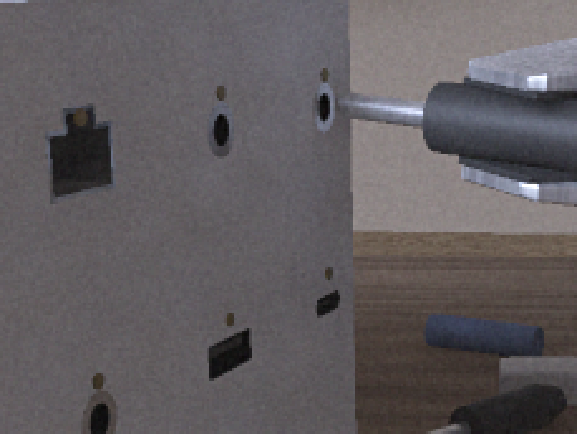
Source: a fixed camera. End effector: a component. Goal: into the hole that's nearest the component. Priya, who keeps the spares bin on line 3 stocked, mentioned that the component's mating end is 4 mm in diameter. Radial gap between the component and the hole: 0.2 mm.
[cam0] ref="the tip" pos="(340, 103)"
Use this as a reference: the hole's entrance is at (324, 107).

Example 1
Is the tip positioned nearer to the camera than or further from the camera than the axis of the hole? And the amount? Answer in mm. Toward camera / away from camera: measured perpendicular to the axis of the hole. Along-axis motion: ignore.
Further, 3 mm

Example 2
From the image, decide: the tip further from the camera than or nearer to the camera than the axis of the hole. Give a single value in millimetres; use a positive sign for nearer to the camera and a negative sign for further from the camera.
-3

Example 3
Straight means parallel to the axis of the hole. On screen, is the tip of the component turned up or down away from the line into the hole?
up

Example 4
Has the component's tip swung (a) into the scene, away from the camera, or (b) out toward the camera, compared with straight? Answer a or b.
a

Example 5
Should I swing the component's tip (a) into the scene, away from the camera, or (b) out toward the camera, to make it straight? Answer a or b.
b

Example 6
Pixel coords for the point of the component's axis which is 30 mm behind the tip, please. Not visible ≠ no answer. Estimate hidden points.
(510, 126)

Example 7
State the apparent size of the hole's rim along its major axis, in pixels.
29 px

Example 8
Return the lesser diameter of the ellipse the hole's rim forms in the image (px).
12 px

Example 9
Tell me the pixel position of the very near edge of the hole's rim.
(317, 107)

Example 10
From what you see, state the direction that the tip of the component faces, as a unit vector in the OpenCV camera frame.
[-0.87, -0.20, 0.45]

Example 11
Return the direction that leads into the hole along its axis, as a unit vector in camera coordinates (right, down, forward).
[-0.93, -0.10, 0.34]

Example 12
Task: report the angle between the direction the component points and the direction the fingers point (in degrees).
63 deg

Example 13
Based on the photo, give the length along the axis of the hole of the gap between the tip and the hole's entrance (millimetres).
2 mm

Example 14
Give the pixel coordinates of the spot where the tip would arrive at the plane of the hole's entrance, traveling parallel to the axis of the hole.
(331, 103)

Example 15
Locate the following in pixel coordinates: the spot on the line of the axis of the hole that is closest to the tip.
(333, 107)
